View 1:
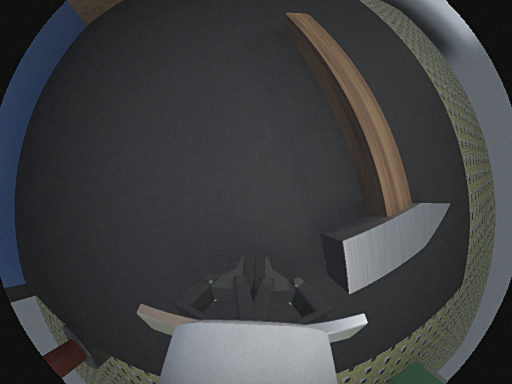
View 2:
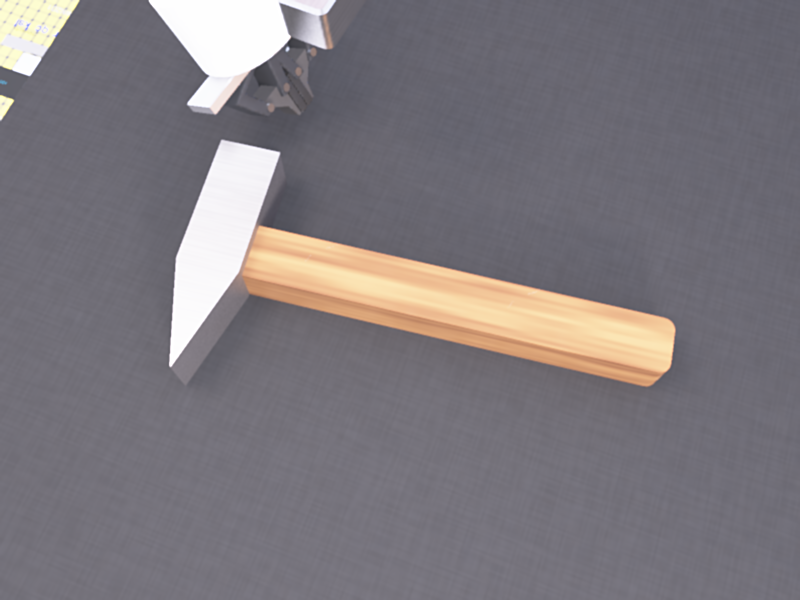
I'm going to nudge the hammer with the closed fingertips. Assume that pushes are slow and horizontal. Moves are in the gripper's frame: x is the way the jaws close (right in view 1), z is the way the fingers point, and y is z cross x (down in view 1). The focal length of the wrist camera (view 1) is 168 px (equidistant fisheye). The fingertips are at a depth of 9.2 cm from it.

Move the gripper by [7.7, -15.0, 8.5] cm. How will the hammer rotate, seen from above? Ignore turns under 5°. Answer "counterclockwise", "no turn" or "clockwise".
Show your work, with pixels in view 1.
The push goes from [254, 264] to [343, 59].
In view 1, it goes mostly up.
The center of mass is at [390, 216]. Projected to the push's height, it's at [384, 216].
The push's line passes left of the center of mass.
Pushing up, left of the center of mass, turns it clockwise.
Answer: clockwise
